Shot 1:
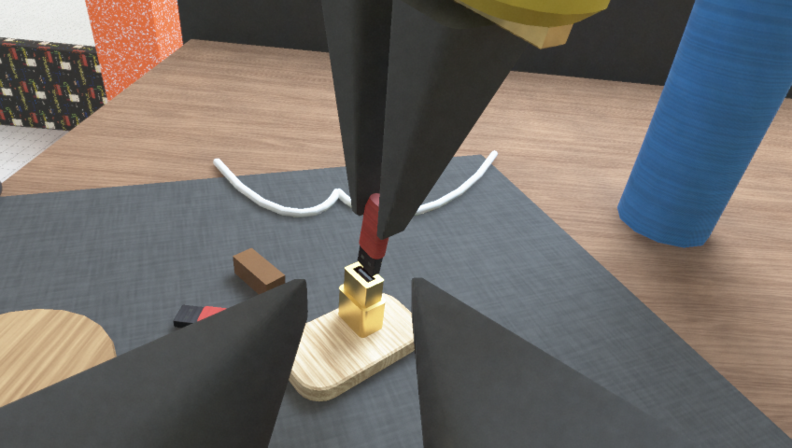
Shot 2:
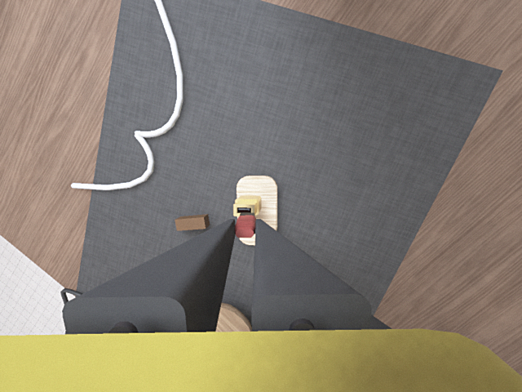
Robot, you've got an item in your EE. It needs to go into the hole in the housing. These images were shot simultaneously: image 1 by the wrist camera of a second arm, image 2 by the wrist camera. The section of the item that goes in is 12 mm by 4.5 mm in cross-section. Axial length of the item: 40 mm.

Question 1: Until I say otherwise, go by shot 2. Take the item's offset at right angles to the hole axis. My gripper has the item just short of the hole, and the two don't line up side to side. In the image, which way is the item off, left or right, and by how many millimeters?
Right, 4.8 mm
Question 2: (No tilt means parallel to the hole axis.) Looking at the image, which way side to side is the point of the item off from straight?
Left
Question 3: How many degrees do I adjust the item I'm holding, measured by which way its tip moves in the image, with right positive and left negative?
9°
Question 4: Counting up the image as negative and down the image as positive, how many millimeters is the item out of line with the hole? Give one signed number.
+1.9 mm
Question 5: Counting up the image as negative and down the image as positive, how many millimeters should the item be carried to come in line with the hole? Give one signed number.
-1.9 mm
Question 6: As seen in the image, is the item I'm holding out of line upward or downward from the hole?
downward
